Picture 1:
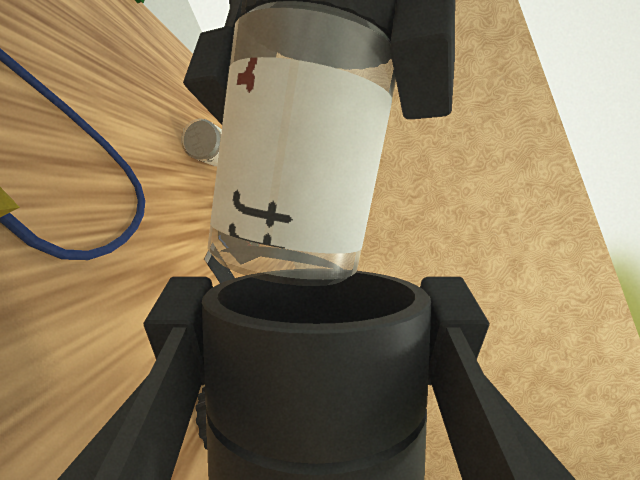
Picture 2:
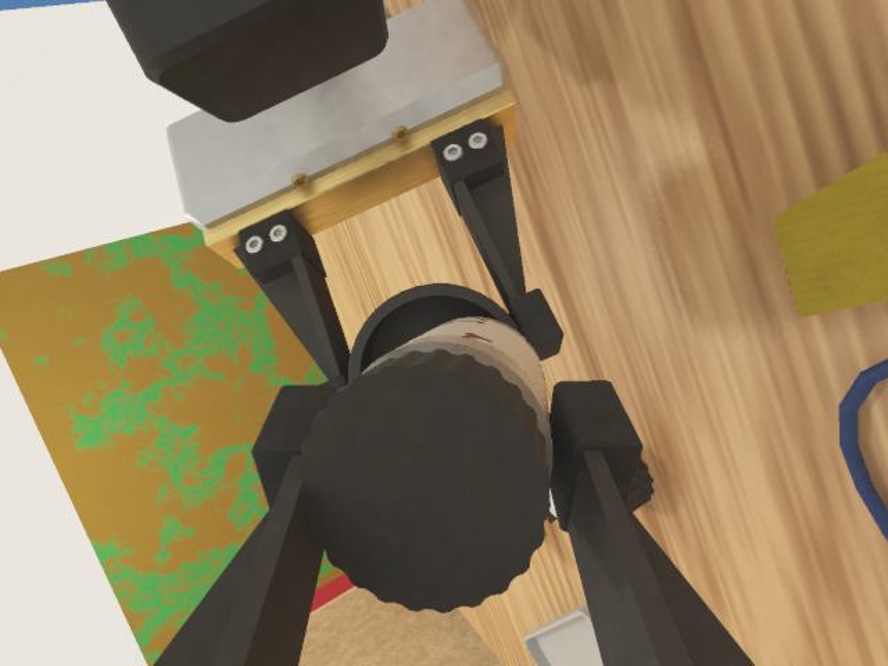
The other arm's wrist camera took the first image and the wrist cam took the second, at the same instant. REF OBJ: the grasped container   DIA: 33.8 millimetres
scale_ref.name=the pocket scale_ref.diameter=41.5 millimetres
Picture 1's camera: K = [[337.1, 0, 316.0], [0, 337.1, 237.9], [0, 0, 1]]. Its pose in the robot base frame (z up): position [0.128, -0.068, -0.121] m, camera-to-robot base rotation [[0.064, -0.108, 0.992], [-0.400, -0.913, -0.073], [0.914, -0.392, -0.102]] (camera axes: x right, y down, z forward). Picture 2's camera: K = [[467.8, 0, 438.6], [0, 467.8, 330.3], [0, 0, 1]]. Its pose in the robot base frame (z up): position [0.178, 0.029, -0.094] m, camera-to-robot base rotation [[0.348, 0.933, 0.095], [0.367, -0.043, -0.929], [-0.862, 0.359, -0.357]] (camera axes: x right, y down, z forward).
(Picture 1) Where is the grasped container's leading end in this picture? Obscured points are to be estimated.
(282, 262)

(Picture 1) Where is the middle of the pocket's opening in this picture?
(316, 289)

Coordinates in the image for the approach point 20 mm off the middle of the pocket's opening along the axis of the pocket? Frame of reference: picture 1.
(316, 197)

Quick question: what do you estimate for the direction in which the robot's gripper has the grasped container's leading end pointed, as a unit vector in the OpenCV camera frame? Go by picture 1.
[-0.18, 0.97, 0.17]

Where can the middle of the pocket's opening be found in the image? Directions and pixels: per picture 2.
(439, 375)

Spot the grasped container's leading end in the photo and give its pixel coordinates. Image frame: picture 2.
(475, 383)

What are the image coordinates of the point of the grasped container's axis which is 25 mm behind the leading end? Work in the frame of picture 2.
(460, 412)

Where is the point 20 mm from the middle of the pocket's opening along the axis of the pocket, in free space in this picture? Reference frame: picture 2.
(438, 393)

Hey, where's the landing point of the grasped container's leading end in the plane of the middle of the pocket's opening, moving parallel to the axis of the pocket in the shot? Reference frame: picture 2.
(474, 379)

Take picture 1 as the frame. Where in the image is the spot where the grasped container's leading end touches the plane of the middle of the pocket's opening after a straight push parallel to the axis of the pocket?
(283, 284)

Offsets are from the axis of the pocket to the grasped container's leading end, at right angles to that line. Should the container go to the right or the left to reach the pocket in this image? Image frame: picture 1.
The right

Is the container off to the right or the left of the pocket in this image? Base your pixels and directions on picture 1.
The left

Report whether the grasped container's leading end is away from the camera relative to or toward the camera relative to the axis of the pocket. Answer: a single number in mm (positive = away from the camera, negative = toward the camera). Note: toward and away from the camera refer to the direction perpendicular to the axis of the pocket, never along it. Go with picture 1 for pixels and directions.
+5.1

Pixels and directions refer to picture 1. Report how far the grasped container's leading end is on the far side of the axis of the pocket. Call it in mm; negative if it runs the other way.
+5.1

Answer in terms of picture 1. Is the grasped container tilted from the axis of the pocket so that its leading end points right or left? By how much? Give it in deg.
10° left

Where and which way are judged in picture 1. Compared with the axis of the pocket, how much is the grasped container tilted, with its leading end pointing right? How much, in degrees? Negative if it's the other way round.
-10

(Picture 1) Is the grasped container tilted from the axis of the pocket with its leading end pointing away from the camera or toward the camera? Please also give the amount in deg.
4° away
